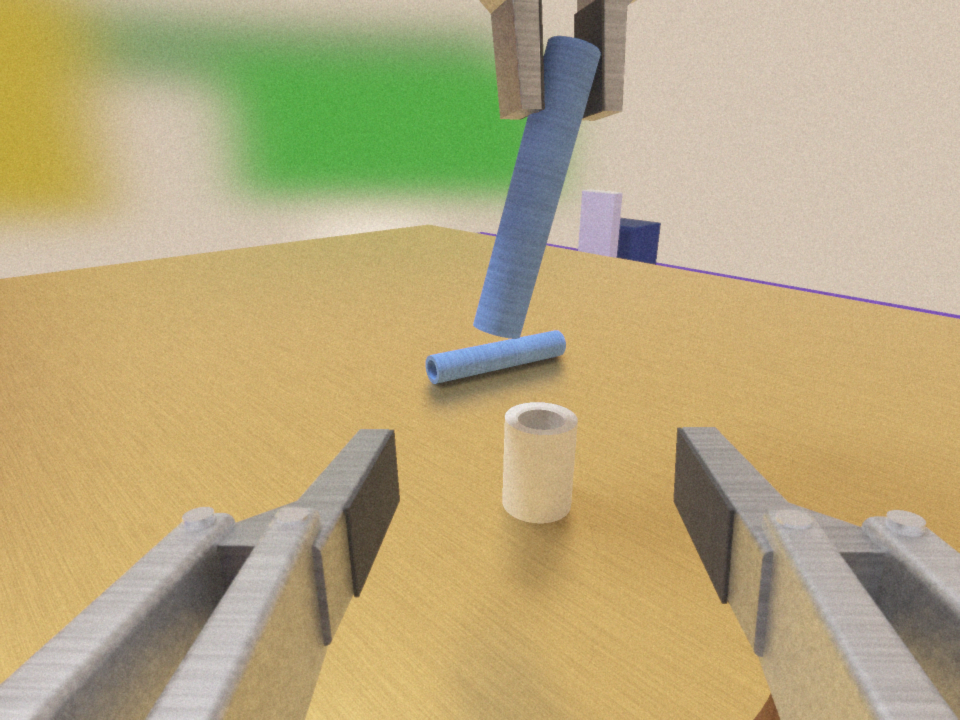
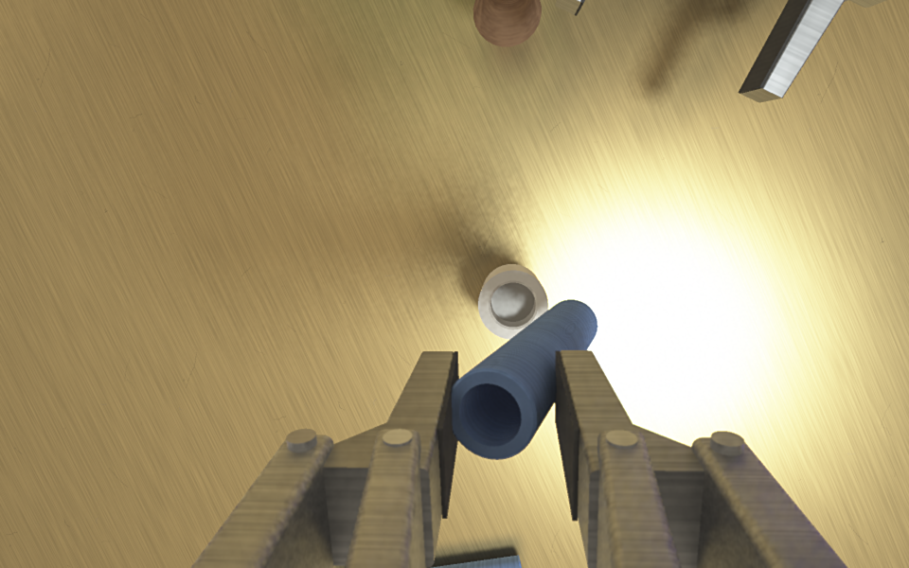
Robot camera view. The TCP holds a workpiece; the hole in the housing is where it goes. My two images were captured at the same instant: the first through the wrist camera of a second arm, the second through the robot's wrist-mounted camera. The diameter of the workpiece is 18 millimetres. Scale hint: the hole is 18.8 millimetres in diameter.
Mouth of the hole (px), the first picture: [541, 417]
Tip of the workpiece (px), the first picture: [496, 330]
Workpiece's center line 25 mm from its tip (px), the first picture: [514, 264]
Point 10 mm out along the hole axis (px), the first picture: [542, 395]
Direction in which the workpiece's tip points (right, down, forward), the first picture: [-0.25, 0.94, 0.25]
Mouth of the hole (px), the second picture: [513, 305]
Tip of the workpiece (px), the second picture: [571, 324]
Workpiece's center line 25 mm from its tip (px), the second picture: [558, 338]
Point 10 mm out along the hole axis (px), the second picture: [513, 308]
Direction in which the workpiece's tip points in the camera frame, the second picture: [0.34, -0.11, 0.93]
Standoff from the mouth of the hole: 38.4 mm
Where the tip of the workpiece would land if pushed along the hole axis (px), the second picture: [561, 309]
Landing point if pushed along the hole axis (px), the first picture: [494, 423]
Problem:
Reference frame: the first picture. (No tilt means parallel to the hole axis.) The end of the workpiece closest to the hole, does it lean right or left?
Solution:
It leans left.
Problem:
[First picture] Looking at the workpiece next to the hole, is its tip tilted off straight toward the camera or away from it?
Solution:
Its tip is tilted off toward the camera.
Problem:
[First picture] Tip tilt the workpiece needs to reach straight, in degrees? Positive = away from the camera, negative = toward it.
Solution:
+7°
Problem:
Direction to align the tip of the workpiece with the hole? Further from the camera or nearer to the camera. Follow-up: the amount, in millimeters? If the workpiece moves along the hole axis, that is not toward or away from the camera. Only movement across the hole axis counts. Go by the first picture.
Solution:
Further, 7.0 mm
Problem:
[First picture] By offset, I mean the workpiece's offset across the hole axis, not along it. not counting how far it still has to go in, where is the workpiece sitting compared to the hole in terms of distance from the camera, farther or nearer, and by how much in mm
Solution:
nearer, 7.0 mm
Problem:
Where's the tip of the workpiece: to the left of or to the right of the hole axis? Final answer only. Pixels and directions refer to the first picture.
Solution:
Left
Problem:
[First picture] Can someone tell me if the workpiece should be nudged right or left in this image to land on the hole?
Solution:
It should be nudged right.
